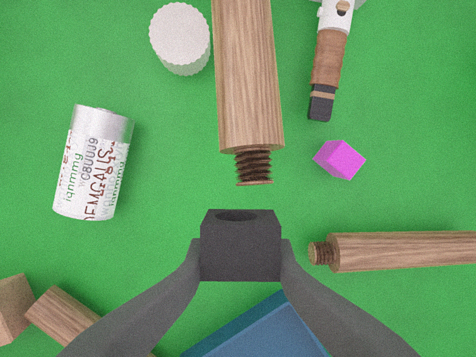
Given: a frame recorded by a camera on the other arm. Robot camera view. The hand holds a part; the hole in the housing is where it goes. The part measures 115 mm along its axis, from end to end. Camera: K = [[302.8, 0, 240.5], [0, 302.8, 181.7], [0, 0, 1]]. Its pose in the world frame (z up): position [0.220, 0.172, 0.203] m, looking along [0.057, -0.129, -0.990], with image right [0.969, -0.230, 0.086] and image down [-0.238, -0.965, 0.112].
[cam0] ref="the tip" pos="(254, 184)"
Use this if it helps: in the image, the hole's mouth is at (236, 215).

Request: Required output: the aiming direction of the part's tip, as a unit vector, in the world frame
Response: [-0.17, -0.97, 0.16]
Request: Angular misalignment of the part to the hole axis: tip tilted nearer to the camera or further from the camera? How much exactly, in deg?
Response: Nearer, 9°
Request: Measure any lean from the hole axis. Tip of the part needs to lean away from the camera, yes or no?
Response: Yes
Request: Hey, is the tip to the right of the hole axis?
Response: Yes
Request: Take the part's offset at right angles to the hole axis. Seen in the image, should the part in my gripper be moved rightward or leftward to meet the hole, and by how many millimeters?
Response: Leftward, 7 mm
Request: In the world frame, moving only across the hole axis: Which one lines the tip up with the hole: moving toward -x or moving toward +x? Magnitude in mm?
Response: -x, 7 mm
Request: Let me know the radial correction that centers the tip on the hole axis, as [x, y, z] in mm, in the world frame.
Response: [-7.0, 1.7, 0.2]
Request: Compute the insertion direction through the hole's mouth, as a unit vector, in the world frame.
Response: [-0.24, -0.97, -0.01]
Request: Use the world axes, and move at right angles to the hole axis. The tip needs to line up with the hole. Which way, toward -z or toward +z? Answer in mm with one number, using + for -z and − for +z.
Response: 0
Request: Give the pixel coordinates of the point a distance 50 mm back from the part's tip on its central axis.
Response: (245, 62)
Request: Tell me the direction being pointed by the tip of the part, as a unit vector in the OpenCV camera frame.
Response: [0.08, 1.00, -0.04]
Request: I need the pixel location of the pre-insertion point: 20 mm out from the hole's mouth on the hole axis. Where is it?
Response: (236, 166)
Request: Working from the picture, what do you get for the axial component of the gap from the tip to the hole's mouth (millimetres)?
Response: 13 mm
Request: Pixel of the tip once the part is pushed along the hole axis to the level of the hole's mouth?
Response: (254, 215)
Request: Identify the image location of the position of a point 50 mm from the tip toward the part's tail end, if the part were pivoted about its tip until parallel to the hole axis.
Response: (256, 54)
